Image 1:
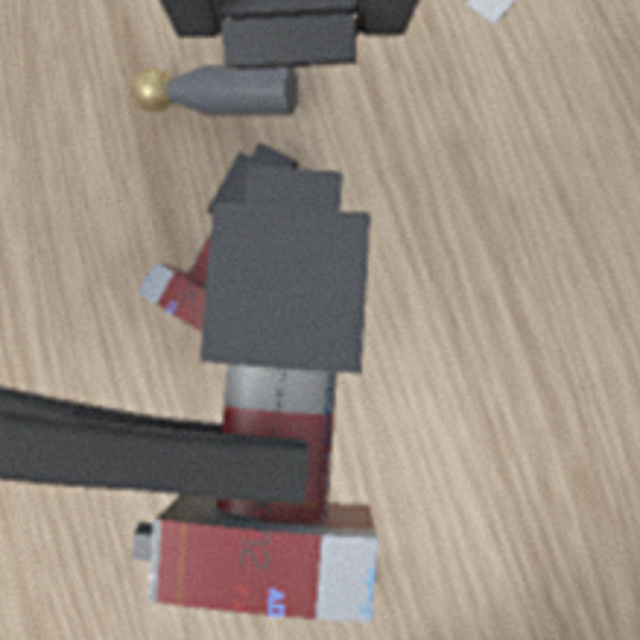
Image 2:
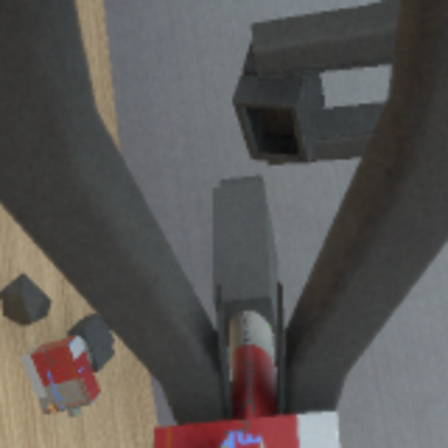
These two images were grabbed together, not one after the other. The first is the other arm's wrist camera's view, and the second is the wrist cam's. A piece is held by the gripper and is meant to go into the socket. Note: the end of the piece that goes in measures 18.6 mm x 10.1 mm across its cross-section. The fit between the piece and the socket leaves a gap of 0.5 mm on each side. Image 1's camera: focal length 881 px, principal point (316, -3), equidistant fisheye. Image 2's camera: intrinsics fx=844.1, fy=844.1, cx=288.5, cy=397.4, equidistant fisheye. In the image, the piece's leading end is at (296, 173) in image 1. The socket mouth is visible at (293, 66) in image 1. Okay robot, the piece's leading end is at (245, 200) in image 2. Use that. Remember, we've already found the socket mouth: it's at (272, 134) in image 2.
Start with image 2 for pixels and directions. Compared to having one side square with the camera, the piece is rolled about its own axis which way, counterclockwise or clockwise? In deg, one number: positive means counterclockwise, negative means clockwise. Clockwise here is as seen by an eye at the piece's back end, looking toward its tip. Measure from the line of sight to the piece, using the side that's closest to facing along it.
6
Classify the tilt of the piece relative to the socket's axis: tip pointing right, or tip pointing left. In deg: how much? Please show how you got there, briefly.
Tip at (245, 200)
50 mm back along its center line: (253, 382)
If it were straight, that would be at (195, 390)
The difference has a component of 53.6 px right
At about 4.61 px/mm, that's 53.6 / 4.61 = 11.6 mm
Its back end leans asin(11.6 / 50) = 13° that way, so its tip points left
Answer: 13° left
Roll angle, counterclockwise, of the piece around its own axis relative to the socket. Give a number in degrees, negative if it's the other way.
-3
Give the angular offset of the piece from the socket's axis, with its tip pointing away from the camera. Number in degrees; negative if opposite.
10
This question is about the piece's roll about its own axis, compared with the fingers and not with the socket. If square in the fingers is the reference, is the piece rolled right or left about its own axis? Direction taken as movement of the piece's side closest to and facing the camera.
Left
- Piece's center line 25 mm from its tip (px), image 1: (286, 298)
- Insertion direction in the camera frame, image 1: [-0.05, -0.99, 0.11]
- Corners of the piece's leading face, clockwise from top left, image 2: (220, 179), (261, 174), (269, 220), (231, 224)
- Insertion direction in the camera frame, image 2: [0.21, -0.93, 0.32]
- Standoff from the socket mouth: 21.2 mm
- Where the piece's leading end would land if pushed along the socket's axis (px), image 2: (265, 132)
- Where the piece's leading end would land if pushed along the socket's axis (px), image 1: (291, 66)
